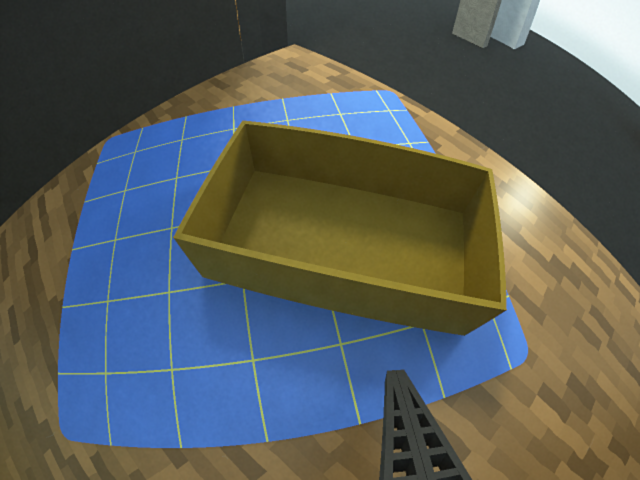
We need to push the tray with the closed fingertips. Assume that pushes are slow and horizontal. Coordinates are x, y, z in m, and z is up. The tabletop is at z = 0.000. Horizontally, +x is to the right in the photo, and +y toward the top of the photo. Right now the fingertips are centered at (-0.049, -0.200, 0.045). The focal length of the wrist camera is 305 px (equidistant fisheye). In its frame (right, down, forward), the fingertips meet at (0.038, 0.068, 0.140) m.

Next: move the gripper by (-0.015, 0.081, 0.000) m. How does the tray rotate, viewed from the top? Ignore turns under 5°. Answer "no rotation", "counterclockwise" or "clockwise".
no rotation

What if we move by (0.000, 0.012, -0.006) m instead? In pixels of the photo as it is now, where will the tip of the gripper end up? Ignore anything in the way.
(390, 355)

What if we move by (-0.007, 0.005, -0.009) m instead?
(376, 369)

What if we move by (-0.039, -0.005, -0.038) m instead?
(317, 391)

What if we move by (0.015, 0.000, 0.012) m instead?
(429, 370)

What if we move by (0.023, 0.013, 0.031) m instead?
(458, 333)

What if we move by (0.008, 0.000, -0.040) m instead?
(391, 380)

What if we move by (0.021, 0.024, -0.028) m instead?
(413, 339)
